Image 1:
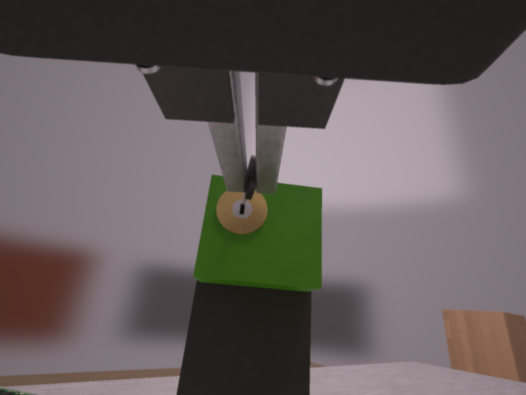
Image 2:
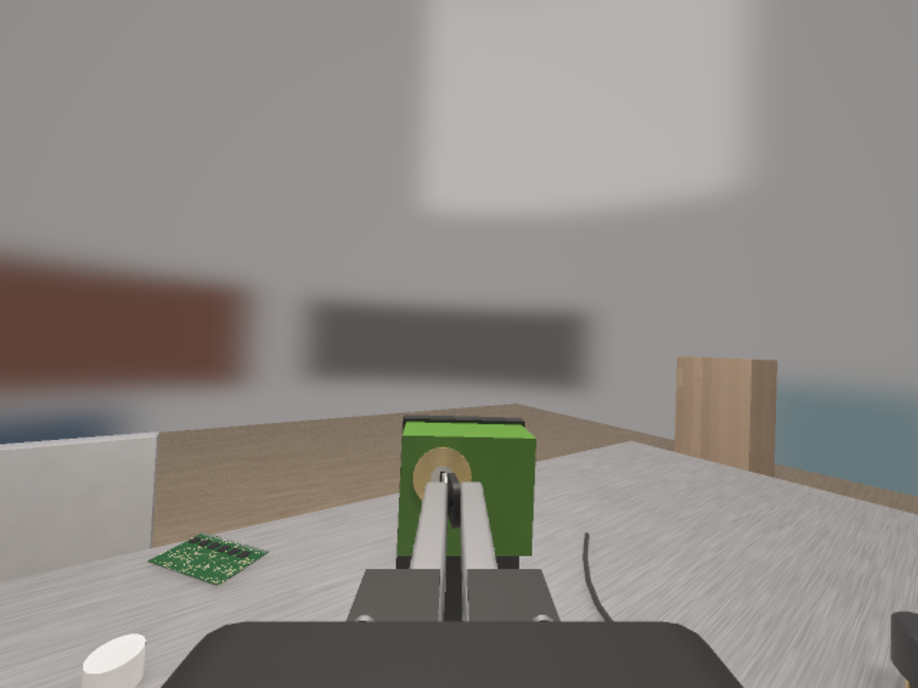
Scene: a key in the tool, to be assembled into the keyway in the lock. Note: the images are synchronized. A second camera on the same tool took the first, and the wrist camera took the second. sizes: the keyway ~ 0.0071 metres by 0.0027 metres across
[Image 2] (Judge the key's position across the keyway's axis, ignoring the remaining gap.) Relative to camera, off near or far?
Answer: Near
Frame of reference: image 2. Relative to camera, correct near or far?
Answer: Far
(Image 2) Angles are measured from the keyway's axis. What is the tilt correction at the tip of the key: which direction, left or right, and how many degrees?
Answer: Right, 6°
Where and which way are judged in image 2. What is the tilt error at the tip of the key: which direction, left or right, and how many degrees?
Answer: Left, 6°
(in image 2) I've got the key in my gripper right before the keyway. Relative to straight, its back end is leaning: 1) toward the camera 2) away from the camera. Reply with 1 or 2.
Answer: 1
